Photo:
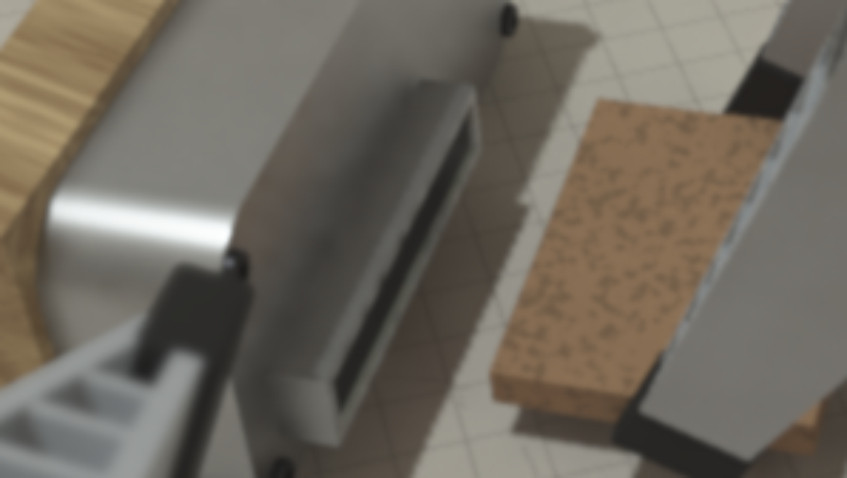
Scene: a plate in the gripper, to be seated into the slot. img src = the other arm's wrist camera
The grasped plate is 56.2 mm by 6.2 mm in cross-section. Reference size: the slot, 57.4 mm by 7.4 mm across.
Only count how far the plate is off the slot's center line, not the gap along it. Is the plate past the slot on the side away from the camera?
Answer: Yes
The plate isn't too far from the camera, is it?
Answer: Yes, it is.
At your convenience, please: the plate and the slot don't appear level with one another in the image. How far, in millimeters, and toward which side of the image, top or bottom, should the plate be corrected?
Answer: Toward the bottom, 4.8 mm
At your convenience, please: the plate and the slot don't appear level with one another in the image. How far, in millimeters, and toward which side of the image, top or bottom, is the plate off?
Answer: Toward the top, 4.8 mm
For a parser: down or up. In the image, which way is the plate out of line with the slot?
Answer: up
